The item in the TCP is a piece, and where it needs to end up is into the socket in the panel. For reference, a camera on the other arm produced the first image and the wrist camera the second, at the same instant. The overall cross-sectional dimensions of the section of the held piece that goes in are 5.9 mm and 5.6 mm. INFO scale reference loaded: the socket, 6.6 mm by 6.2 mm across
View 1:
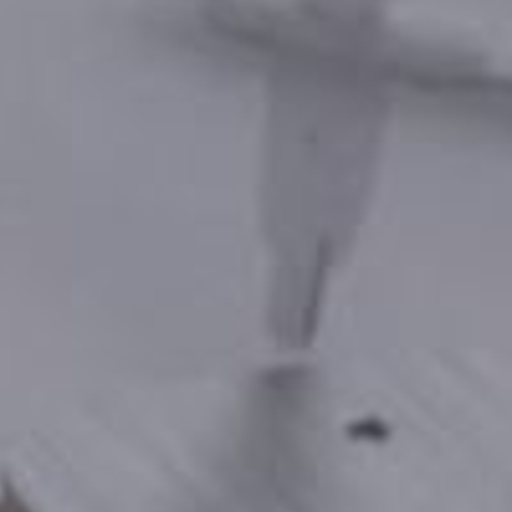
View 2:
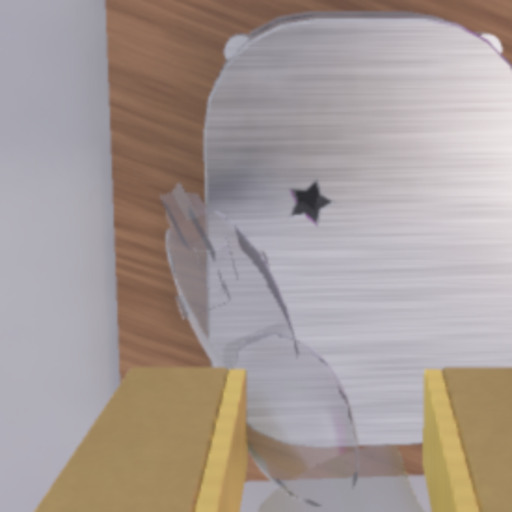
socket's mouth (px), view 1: [368, 427]
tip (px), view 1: [290, 336]
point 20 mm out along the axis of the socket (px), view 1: [402, 240]
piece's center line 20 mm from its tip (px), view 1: [313, 192]
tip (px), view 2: [177, 200]
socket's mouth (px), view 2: [309, 202]
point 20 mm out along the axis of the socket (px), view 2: [316, 242]
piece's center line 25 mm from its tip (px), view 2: [221, 280]
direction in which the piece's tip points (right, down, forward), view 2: [-0.36, -0.32, 0.87]
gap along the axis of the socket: 0.11 cm
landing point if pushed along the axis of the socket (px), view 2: [178, 198]
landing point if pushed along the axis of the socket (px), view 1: [288, 345]
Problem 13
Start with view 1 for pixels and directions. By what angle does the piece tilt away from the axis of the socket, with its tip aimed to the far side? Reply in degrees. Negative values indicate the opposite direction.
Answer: +20
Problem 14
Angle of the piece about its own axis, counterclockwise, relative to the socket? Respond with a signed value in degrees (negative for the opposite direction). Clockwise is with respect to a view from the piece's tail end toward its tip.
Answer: +14
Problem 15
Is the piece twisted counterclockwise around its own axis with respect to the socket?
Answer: yes
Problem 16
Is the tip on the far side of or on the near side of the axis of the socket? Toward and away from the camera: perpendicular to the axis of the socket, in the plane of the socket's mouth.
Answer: far side
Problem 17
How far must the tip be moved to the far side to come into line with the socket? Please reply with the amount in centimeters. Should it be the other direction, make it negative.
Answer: -1.73
